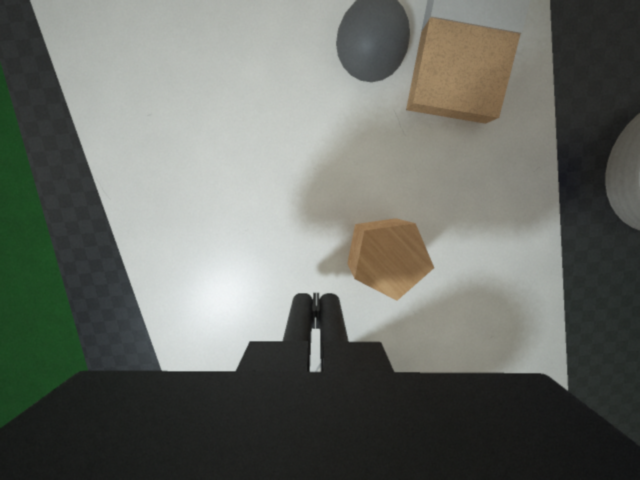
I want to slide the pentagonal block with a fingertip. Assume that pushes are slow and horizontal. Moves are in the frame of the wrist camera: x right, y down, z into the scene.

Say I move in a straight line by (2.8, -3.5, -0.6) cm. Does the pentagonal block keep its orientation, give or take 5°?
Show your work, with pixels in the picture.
The push goes from (316, 300) to (363, 242).
In the picture, it goes mostly up.
The center of mass is at (385, 254). Projected to the push's height, it's at (389, 257).
The push's line passes left of the center of mass.
Pushing up, left of the center of mass, turns it clockwise.
Answer: No

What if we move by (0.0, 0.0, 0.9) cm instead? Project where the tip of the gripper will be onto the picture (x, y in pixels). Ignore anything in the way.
(316, 297)

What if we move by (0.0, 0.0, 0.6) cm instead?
(316, 298)

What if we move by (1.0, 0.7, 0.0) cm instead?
(332, 312)
